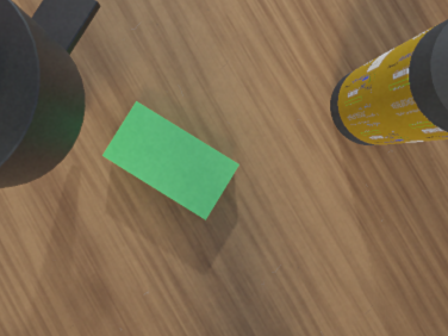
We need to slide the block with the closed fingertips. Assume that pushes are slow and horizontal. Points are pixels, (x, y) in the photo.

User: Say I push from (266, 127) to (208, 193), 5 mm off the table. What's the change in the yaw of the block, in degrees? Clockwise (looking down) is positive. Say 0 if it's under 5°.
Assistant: 36
